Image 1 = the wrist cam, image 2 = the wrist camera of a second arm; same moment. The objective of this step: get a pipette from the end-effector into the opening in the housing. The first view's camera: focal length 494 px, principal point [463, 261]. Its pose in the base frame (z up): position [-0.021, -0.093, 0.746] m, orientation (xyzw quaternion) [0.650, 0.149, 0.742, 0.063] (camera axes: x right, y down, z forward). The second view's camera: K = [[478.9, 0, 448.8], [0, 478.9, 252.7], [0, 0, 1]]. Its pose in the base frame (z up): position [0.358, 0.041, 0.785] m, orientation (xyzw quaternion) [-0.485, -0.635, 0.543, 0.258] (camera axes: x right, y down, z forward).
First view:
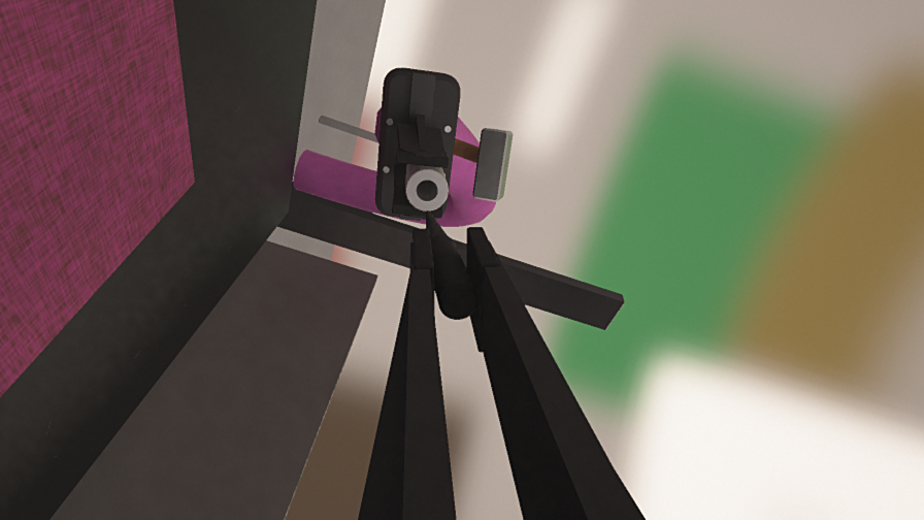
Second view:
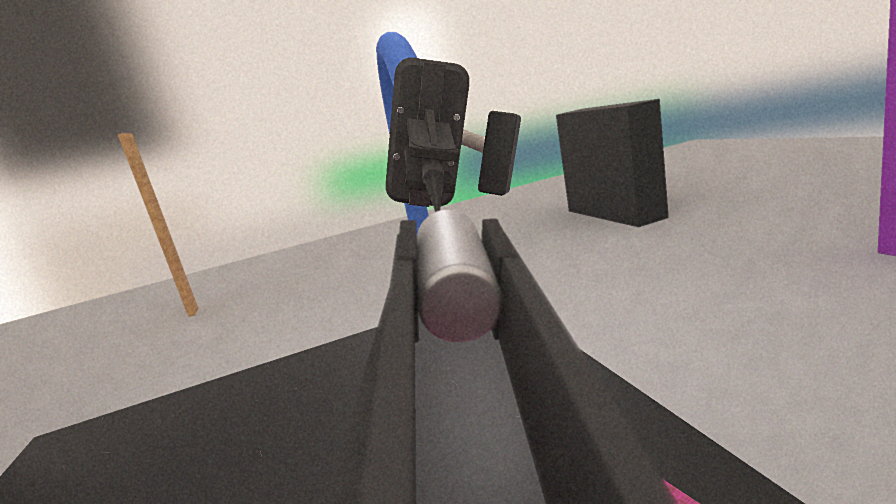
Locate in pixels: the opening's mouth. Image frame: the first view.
[427, 190]

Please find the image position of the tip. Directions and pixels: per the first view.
[427, 212]

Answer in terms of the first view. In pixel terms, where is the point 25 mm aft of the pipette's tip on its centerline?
[434, 230]

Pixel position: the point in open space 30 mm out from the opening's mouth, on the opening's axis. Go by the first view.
[429, 206]

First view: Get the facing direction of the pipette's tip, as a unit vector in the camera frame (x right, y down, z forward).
[-0.16, -0.37, 0.92]

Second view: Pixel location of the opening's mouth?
[447, 239]

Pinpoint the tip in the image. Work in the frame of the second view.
[437, 212]

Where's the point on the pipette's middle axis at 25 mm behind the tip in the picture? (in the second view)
[435, 193]

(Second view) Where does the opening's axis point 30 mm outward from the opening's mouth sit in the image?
[442, 213]

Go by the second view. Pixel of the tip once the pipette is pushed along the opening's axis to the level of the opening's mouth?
[442, 240]

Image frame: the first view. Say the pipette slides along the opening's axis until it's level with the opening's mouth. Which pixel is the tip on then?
[425, 194]

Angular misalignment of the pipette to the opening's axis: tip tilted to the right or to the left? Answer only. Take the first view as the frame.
left

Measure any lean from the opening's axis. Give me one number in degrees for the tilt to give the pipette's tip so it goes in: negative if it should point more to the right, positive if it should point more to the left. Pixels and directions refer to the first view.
-3°

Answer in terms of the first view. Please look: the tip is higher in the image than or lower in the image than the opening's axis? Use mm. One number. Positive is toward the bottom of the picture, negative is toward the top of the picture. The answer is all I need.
1.7

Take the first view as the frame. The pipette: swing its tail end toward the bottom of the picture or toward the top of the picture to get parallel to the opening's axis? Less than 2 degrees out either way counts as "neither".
neither

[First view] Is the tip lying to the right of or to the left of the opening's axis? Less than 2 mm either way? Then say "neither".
neither
